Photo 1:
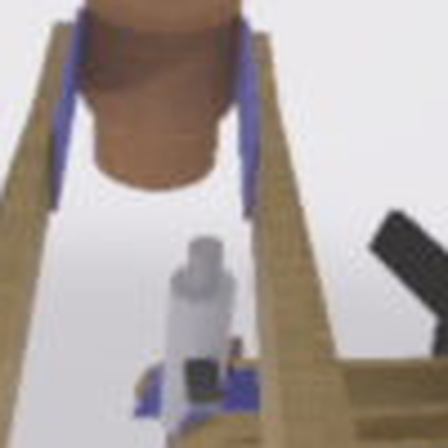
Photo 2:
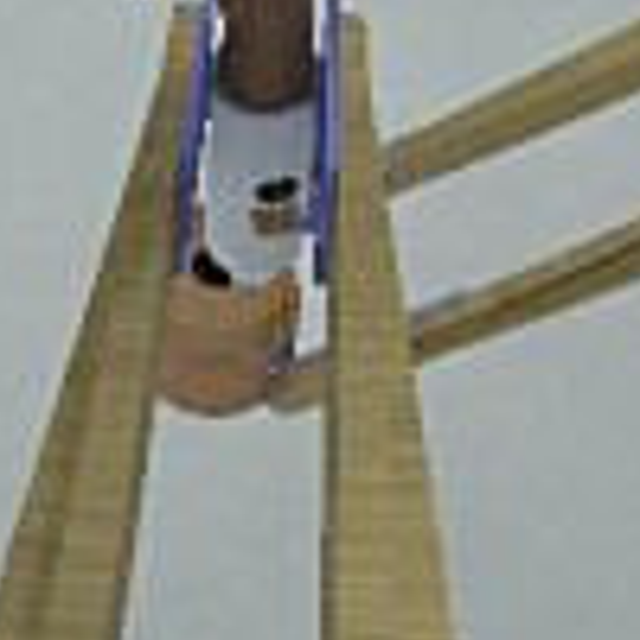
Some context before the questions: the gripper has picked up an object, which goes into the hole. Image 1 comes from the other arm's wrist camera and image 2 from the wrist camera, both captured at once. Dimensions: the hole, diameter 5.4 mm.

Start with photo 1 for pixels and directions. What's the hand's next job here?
Shift the object 7.5 mm to the left. Then push it straight in.
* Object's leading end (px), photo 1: (206, 245)
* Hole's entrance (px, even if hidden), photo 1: (154, 155)
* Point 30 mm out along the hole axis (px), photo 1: (145, 326)
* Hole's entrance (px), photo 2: (217, 265)
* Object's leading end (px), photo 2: (251, 265)
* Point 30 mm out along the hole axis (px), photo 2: (222, 125)
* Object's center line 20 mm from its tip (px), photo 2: (258, 167)
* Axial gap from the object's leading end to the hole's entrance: 14.2 mm
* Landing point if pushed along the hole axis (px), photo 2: (246, 322)
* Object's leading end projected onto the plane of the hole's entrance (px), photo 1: (214, 159)
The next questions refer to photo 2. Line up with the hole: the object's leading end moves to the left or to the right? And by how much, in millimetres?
3.4 mm left
